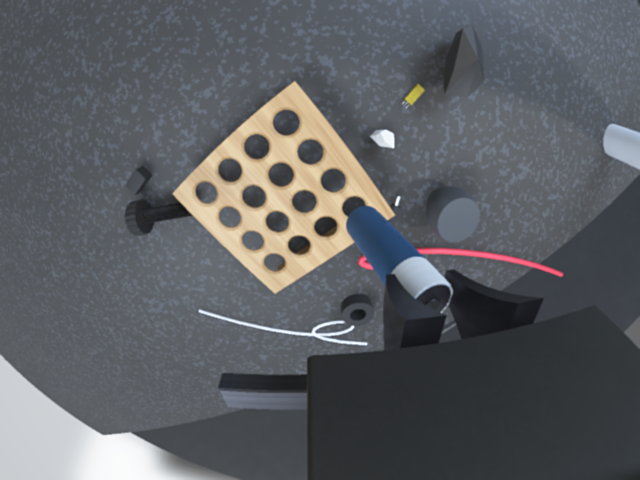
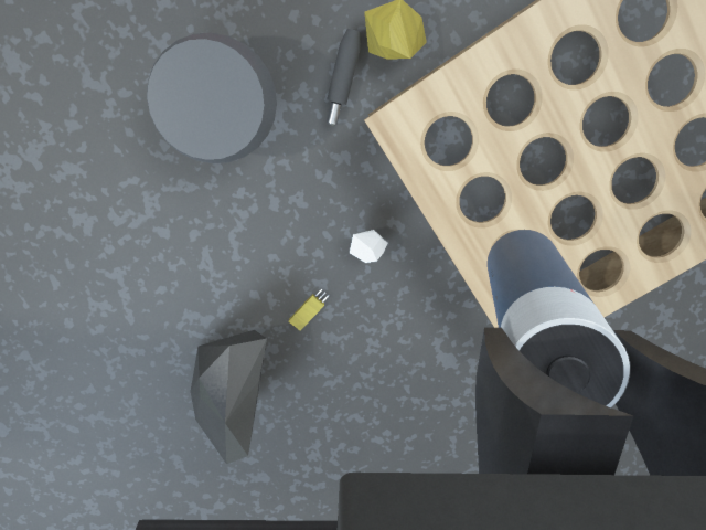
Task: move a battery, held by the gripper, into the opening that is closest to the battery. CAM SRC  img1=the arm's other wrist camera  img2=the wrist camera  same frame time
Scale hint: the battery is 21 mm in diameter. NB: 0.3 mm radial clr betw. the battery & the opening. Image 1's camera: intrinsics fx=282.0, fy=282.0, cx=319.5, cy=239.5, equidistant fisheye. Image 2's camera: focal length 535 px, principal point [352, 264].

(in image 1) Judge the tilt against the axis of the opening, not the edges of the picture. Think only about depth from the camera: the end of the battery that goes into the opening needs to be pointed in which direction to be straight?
Away from the camera
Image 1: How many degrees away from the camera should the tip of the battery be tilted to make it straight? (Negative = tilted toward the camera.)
5°
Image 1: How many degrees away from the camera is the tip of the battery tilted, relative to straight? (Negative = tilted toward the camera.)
-5°
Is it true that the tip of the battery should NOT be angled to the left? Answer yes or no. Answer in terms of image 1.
yes
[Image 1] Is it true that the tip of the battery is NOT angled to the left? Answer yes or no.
no
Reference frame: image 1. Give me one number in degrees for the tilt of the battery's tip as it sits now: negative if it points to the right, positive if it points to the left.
+12°
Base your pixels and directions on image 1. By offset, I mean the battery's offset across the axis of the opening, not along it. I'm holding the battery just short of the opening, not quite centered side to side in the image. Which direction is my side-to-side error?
Rightward.
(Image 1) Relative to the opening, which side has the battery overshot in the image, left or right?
Right
